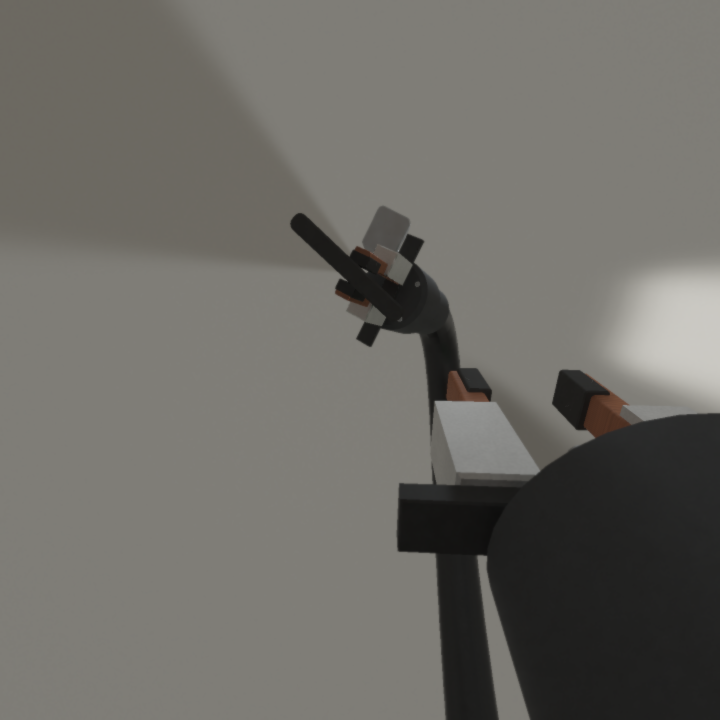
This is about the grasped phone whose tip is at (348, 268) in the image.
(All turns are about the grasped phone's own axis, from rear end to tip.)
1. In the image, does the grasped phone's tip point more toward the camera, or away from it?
toward

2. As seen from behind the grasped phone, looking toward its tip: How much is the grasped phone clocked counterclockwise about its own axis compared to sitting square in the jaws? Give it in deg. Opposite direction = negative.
17

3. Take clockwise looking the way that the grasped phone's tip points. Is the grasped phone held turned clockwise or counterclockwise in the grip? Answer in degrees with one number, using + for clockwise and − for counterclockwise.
-17

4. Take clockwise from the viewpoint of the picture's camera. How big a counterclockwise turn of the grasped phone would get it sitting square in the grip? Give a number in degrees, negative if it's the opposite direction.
17

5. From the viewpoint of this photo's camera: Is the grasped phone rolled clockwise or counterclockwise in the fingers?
clockwise
